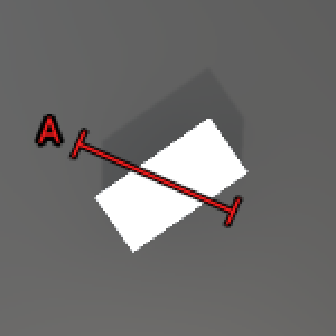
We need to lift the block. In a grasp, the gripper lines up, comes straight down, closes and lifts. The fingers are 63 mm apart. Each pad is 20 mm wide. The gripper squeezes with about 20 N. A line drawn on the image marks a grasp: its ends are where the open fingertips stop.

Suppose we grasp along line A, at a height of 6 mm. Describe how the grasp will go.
It's held firmly, and lifts cleanly.
